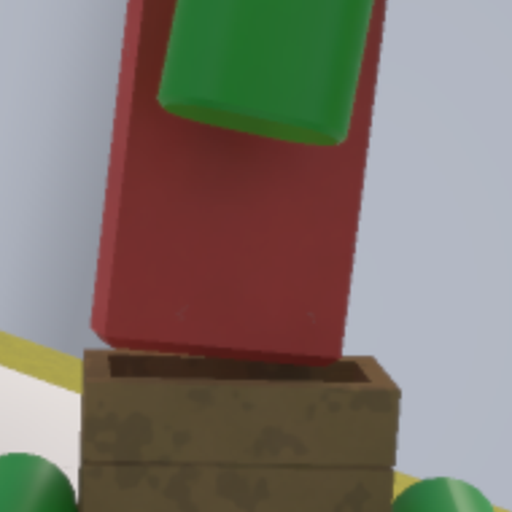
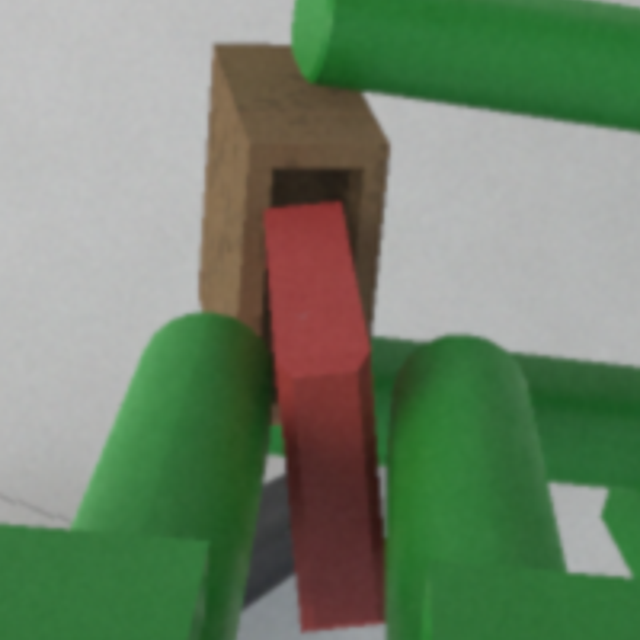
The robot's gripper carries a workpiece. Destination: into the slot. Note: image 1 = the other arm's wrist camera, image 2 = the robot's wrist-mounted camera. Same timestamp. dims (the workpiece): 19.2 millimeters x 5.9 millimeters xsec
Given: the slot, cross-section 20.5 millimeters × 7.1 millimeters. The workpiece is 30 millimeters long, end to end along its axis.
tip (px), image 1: [214, 354]
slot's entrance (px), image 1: [237, 368]
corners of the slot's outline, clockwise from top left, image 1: [107, 354], [355, 361], [372, 383], [111, 376]
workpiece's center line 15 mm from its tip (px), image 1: [237, 166]
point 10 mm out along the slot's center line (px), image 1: [244, 245]
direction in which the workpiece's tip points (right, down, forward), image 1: [-0.12, 0.99, 0.08]
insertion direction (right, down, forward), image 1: [-0.06, 0.98, 0.20]
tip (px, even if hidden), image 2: [311, 318]
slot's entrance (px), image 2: [308, 288]
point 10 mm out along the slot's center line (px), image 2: [330, 348]
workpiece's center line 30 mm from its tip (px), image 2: [335, 499]
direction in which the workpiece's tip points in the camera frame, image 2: [-0.08, -0.29, 0.95]
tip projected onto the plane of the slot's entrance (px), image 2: [309, 311]
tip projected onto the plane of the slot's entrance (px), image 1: [213, 368]
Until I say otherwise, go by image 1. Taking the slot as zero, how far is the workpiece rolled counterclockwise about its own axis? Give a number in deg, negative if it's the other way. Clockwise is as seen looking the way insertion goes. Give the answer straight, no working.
+9
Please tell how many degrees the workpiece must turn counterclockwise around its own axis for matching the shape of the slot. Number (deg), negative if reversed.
-9
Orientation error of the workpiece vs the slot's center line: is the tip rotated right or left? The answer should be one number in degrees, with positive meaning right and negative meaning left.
-4
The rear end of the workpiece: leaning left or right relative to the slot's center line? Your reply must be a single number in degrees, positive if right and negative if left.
+4
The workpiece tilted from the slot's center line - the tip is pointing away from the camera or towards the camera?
towards
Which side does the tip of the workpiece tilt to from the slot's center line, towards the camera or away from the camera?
towards
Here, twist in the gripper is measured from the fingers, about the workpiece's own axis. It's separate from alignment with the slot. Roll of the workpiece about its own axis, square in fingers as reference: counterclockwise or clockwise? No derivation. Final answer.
counterclockwise
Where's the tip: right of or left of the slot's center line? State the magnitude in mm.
left, 1.9 mm
